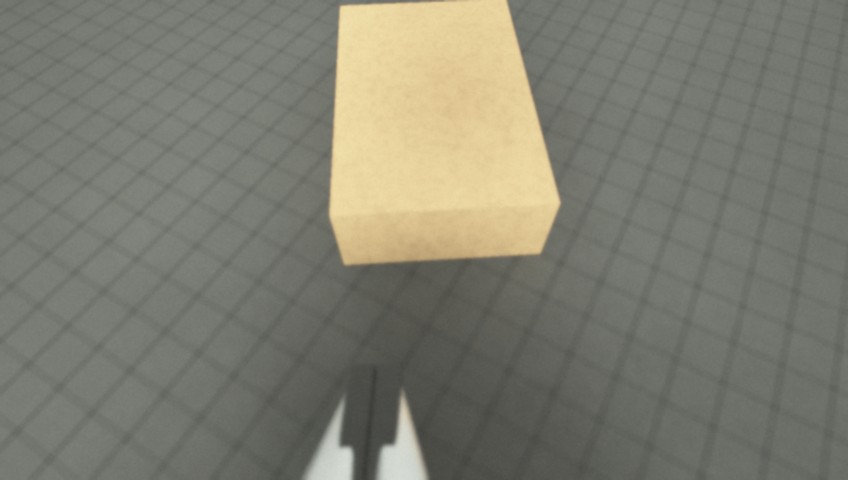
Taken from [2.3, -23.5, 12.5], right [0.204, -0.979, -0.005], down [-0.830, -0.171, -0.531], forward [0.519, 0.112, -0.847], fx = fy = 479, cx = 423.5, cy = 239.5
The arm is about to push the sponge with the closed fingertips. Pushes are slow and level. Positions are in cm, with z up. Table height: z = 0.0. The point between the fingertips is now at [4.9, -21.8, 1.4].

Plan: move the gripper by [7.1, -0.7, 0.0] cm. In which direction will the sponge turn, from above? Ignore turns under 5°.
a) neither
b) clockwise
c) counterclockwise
c

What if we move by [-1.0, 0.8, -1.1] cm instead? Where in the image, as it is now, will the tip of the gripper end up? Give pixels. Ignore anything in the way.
[338, 436]
